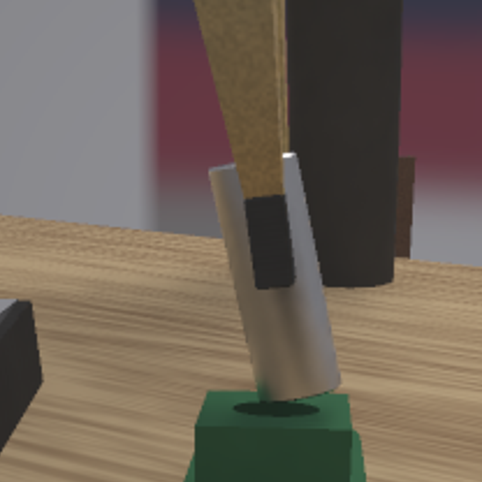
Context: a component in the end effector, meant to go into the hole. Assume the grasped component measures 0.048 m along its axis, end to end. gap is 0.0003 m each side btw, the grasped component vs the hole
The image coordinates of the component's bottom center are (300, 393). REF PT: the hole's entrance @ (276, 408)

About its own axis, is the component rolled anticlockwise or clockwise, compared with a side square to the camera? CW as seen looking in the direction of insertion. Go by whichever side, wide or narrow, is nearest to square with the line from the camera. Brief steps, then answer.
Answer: Across its bottom, its midline runs from (262, 400) to (339, 386)
Square to the camera, that would run from (262, 401) to (339, 384)
So it's rolled about 6° clockwise
Answer: Clockwise

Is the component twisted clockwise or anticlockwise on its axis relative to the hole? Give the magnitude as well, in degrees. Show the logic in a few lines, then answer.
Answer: Across its bottom, its midline runs from (262, 400) to (339, 386)
Matched to the hole, that would run from (262, 400) to (339, 385)
So it's rolled about 1° clockwise
Answer: Clockwise, 1°

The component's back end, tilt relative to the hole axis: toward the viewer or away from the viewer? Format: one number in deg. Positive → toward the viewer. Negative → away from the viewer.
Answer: 0

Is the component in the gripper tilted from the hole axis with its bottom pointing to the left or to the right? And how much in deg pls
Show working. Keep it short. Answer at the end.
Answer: Bottom at (300, 393)
20 mm back along its center line: (281, 299)
If it were straight, that would be at (303, 297)
The difference has a component of 22.5 px to the left
At about 5.01 px/mm, that's 22.5 / 5.01 = 4.5 mm
Its back end leans asin(4.5 / 20) = 13° that way, so its bottom points to the right
Answer: Right, 13°
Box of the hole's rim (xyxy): [232, 401, 319, 416]
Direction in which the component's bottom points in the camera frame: [0.19, 0.96, 0.21]
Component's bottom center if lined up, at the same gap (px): (276, 390)
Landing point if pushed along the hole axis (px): (300, 411)
